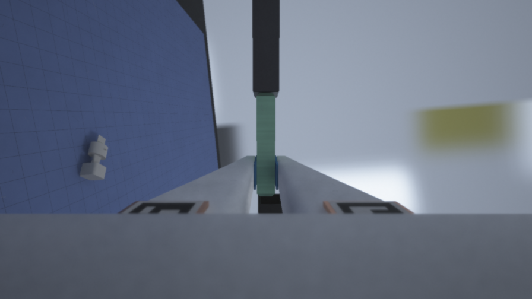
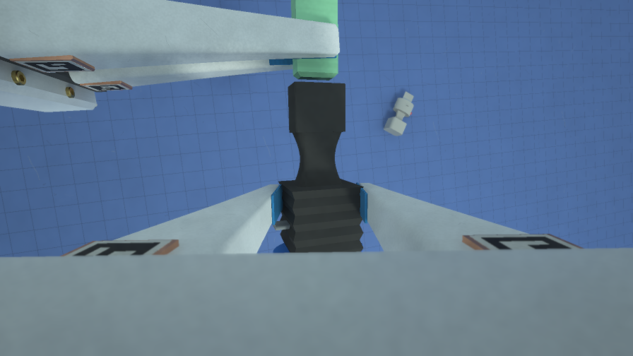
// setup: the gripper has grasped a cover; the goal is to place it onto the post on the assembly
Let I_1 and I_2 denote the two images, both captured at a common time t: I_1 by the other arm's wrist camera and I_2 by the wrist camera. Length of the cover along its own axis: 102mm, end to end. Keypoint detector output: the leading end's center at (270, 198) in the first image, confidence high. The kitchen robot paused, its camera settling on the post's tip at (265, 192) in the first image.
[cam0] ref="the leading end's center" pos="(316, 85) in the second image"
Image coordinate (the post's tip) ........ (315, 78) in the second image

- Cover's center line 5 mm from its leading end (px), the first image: (270, 206)
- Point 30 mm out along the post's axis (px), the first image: (265, 240)
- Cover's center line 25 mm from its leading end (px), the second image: (316, 135)
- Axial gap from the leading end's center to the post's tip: 3.6 mm
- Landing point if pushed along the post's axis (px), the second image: (315, 77)
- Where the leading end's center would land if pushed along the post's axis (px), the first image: (270, 193)

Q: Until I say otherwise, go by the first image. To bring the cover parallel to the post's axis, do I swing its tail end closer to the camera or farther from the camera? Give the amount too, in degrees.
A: 0 degrees

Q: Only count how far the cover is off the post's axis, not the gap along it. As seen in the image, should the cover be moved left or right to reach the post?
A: Left

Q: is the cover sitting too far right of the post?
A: yes

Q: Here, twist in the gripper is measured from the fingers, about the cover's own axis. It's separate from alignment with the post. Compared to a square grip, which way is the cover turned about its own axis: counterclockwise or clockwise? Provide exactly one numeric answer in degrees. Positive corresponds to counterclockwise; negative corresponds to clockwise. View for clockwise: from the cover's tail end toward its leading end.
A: -18

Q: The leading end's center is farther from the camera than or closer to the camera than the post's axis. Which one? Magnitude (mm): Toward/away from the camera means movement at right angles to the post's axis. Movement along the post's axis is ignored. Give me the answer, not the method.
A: 0.5 mm closer

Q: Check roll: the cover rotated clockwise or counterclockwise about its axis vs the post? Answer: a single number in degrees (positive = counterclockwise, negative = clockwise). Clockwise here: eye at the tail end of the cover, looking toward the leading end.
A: -2

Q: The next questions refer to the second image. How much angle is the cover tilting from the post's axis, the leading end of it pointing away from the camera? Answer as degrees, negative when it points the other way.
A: 0
